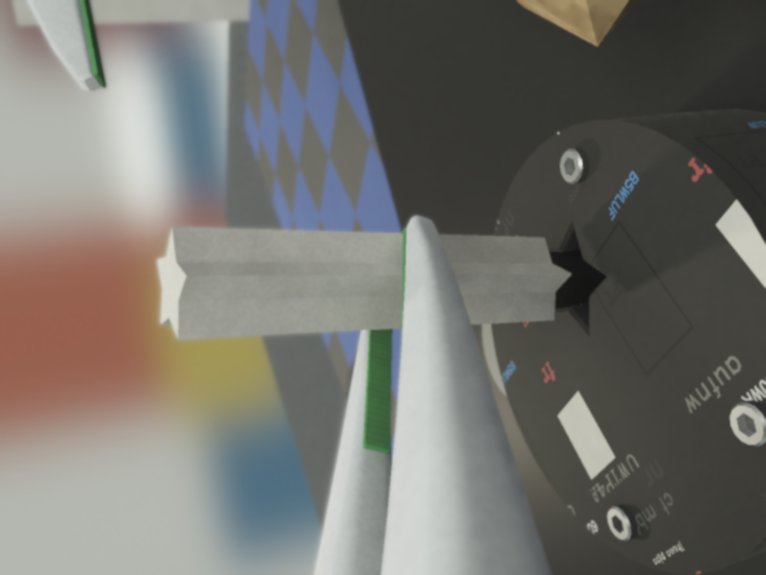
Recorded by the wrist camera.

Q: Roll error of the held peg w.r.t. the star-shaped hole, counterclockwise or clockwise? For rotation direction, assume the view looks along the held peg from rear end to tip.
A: counterclockwise

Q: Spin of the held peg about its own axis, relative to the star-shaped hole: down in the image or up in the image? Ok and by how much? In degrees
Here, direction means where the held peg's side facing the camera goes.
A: up, 6°

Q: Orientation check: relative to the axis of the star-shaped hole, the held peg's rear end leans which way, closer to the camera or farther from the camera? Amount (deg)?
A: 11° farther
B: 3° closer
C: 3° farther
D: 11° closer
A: D

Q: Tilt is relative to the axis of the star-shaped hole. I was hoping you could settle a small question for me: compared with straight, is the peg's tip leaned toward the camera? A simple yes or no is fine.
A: No

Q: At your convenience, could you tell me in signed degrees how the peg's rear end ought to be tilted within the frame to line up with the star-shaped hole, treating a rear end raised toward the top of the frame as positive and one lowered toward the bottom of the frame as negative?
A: -7°

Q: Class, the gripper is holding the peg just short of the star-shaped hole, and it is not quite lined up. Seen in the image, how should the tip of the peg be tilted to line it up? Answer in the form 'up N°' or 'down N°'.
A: up 7°

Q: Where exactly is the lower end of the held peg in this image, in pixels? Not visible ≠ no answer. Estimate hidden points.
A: (539, 280)

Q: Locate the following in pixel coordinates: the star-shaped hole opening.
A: (569, 279)

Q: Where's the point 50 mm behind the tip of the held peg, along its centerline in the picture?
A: (314, 283)

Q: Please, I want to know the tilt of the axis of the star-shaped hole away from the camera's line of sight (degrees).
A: 55°

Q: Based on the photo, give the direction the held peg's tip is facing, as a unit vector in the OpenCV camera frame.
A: [0.86, -0.01, 0.52]

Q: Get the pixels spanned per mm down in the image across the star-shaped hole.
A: 4.9

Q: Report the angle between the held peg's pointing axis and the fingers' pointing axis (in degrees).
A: 65°

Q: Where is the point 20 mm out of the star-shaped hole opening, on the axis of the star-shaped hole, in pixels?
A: (483, 295)

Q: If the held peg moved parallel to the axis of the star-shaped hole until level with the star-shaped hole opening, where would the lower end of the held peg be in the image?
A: (566, 275)
